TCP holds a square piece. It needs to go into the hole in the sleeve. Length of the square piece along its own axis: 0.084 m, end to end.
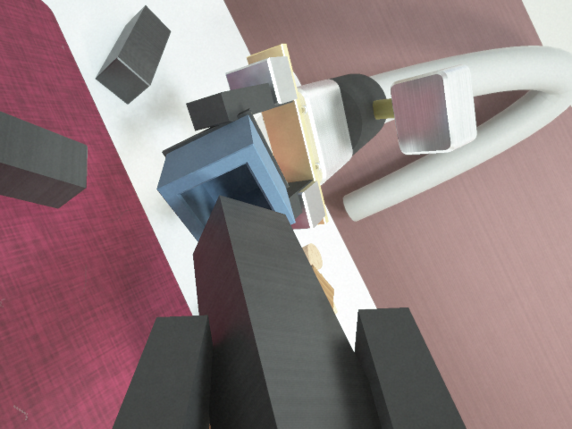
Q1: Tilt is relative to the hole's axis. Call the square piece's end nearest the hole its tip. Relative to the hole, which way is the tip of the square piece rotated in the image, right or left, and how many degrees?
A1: Left, 7.4 degrees
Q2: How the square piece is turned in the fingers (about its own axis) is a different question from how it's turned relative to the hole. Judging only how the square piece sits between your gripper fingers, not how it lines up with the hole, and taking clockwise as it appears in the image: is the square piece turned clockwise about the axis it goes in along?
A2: Yes
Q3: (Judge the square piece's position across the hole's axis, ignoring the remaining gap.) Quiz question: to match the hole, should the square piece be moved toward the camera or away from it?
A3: Toward it
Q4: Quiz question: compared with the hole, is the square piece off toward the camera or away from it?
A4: Away from it
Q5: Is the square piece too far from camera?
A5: Yes
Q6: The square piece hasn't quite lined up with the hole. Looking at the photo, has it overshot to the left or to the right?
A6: It has overshot to the right.
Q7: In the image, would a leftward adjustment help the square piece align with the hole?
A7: Yes
